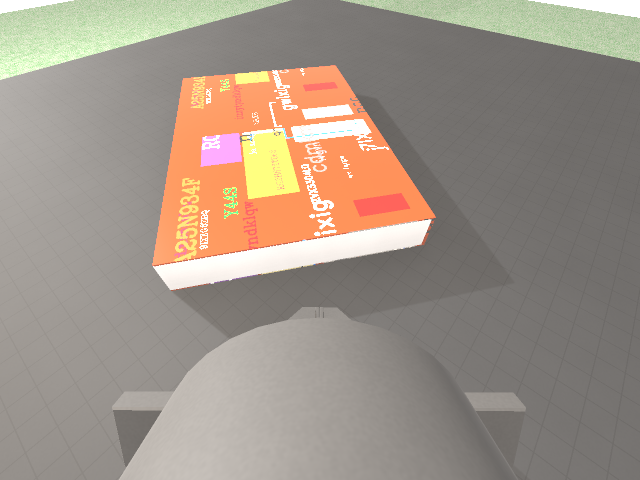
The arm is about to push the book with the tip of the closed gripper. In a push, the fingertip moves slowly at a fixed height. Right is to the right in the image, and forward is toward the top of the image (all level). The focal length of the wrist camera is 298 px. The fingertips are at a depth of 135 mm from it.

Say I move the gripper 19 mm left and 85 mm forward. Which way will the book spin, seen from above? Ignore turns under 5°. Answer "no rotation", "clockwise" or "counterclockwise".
no rotation

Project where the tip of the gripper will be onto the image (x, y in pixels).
[289, 190]
